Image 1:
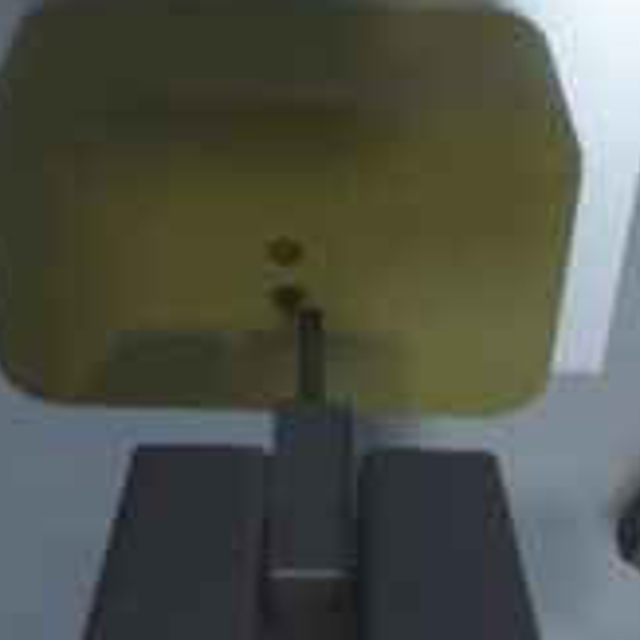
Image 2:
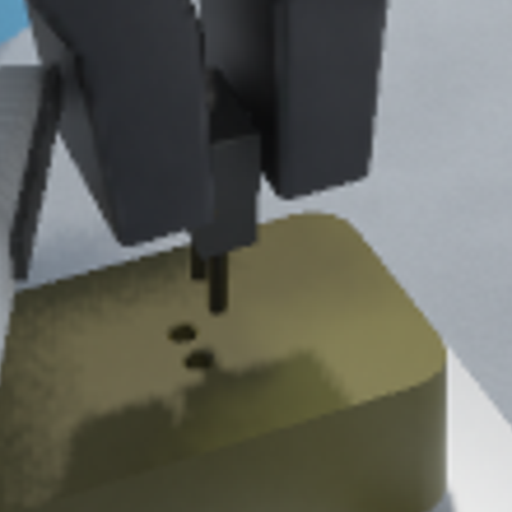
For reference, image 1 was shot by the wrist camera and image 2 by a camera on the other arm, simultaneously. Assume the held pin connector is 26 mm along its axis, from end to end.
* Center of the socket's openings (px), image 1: (284, 278)
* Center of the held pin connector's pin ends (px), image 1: (311, 334)
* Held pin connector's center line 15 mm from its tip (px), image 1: (312, 484)
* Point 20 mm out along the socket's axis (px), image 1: (278, 436)
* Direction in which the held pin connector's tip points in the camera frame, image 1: [0.01, -0.69, 0.72]
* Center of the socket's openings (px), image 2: (190, 346)
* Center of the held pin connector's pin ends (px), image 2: (208, 291)
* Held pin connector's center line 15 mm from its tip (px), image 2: (209, 188)
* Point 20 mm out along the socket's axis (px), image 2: (174, 193)
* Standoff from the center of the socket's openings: 7.0 mm
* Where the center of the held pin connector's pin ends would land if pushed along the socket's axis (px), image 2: (213, 342)
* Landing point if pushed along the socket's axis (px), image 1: (312, 284)

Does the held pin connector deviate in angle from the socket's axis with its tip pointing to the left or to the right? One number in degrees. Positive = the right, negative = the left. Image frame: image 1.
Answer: -1

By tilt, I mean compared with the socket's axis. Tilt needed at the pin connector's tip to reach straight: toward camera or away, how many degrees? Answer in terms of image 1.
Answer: Away, 10°

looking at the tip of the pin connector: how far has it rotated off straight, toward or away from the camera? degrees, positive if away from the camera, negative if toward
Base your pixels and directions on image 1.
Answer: -10°

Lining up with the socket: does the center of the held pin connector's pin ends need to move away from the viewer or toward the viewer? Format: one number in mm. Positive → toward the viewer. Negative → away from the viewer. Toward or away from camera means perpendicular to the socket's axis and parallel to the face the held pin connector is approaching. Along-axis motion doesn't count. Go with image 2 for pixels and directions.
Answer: 0.1

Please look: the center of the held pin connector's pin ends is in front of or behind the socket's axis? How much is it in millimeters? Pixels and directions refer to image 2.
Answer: 0.1 mm behind
